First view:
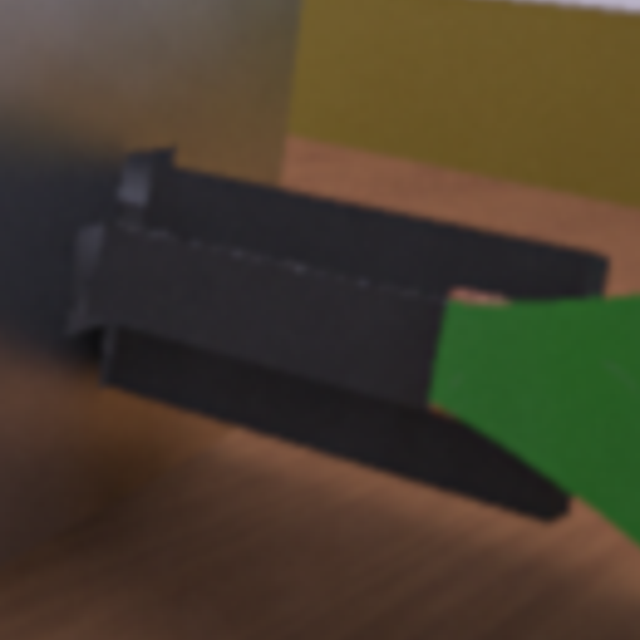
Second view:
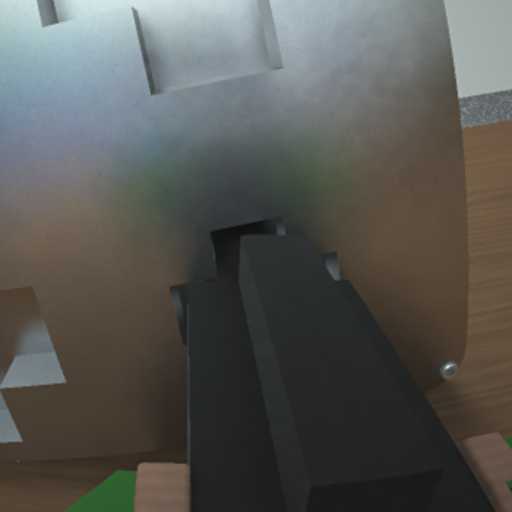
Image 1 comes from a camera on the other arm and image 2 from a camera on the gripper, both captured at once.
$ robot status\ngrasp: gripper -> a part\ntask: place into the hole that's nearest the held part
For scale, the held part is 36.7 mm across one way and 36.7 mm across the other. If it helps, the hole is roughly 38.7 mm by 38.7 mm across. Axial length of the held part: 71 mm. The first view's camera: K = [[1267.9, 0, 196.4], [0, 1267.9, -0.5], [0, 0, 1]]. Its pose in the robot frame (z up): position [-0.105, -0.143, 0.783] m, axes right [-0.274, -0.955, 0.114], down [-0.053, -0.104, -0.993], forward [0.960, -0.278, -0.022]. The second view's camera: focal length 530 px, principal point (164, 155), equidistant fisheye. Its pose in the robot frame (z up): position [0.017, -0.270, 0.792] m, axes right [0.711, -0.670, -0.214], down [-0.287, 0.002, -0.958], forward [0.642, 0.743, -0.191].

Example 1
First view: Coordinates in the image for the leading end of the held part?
(151, 275)

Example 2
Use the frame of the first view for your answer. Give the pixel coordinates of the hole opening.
(138, 263)

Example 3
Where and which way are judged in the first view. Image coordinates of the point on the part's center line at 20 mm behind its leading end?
(257, 302)

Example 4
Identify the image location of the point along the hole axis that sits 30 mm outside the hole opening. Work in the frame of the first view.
(302, 304)

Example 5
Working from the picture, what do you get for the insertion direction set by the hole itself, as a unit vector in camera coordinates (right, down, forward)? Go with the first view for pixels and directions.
[-0.87, -0.11, 0.49]

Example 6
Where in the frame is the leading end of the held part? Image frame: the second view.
(268, 310)

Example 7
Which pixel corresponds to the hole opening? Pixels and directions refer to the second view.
(259, 301)

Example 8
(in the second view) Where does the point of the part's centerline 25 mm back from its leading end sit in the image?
(287, 372)

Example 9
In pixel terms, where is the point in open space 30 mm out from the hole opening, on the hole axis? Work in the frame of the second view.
(280, 376)

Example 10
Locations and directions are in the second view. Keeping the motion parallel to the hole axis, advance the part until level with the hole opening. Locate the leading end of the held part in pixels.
(267, 306)

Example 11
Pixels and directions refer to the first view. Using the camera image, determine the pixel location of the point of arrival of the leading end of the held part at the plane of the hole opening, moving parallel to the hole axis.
(142, 273)

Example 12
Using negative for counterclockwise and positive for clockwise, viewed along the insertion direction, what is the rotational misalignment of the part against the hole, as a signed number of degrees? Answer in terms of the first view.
+12°

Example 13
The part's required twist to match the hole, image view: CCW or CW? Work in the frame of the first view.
CCW

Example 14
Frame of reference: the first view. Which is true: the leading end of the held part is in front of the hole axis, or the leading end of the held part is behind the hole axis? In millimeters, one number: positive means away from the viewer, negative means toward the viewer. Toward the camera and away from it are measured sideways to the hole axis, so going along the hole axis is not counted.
2.0

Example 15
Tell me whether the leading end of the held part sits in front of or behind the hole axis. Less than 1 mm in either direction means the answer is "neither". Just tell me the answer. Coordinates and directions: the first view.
behind

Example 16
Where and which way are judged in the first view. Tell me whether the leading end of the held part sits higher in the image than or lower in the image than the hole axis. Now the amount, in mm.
1.3 mm lower

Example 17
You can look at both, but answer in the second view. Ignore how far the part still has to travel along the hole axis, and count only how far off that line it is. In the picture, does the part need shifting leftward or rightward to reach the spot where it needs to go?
It needs shifting leftward.

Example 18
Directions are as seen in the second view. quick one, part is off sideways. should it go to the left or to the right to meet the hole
to the left
